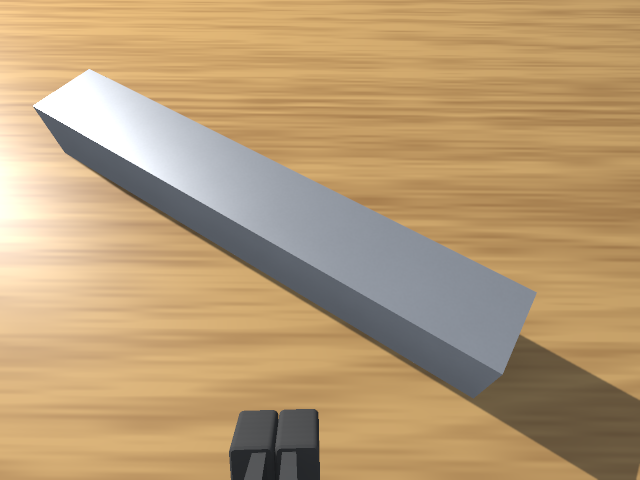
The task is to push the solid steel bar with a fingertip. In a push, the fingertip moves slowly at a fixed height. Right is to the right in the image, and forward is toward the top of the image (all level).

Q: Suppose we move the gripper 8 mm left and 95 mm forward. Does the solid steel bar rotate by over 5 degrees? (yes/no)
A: yes

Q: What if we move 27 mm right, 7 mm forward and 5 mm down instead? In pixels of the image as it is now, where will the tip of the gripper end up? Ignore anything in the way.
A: (382, 421)
